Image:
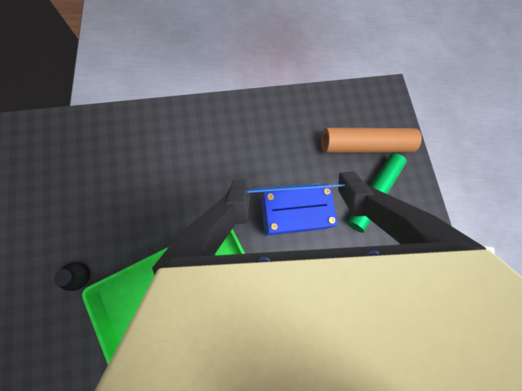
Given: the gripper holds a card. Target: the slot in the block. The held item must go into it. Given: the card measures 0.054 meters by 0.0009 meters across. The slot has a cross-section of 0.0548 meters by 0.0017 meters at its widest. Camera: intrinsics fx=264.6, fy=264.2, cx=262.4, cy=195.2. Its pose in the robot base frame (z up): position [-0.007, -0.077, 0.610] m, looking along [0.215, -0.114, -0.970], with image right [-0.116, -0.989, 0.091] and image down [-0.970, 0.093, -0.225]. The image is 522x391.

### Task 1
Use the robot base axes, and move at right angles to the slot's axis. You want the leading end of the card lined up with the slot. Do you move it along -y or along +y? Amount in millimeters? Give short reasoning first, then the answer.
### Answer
Move right ≈ 16.9 mm, along [-0.12, -0.99, 0.00]
Move toward the bottom of the picture ≈ 13.2 mm, along [-0.99, 0.12, 0.00]
y: 16.9 × -0.99 + 13.2 × 0.12 = -15.1 mm
Answer: -y, 15.1 mm

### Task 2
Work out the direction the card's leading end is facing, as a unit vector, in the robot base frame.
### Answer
[0.26, -0.16, -0.95]

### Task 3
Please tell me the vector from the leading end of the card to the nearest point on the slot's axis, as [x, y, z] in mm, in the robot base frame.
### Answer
[-15.0, -15.2, 0.0]

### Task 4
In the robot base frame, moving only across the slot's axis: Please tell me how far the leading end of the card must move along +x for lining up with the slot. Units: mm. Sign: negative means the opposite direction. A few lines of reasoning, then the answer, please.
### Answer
Move right ≈ 16.9 mm, along [-0.12, -0.99, 0.00]
Move toward the bottom of the picture ≈ 13.2 mm, along [-0.99, 0.12, 0.00]
x: 16.9 × -0.12 + 13.2 × -0.99 = -15.1 mm
Answer: -15.1

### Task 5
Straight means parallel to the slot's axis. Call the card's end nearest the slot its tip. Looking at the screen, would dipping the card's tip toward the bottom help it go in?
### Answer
Yes

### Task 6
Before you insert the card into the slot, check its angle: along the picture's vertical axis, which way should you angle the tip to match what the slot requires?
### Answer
Down

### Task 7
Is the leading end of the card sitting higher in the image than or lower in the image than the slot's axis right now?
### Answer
Higher

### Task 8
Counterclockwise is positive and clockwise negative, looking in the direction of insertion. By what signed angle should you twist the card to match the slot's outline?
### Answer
+2°
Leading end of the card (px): (287, 186)
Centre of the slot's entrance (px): (299, 207)
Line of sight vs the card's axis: 3°
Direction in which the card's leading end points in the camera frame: [0.04, -0.05, 1.00]

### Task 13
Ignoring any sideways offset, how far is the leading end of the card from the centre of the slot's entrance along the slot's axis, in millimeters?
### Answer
Unclear at this size: probably 15 to 42 mm. A closer look would help.
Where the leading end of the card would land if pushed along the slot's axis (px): (282, 193)
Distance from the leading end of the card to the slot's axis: 21.4 mm
